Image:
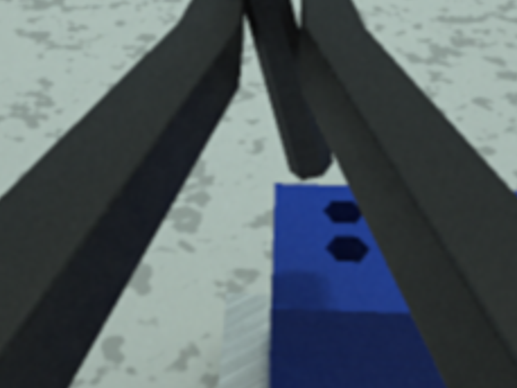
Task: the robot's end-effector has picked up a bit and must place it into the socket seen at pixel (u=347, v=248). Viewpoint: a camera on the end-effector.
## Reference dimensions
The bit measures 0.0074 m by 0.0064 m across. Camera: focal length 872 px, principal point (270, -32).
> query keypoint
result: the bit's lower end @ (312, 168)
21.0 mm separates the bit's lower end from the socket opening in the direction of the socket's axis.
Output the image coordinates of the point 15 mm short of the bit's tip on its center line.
(290, 88)
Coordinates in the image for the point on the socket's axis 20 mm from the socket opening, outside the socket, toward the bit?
(354, 151)
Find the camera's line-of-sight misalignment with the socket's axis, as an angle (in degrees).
52°
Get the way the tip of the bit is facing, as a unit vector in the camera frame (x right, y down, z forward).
[0.24, 0.91, 0.34]
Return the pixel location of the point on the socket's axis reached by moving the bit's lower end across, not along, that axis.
(354, 146)
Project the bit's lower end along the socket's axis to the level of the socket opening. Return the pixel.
(306, 274)
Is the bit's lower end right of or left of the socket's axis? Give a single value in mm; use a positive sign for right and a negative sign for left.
-7
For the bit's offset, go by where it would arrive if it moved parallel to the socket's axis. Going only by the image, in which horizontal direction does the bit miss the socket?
Leftward
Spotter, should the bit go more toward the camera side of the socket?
No
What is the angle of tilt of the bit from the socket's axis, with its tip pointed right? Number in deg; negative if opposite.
+15
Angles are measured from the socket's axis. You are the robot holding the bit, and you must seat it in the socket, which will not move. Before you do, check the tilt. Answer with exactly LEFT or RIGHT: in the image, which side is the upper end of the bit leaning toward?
LEFT
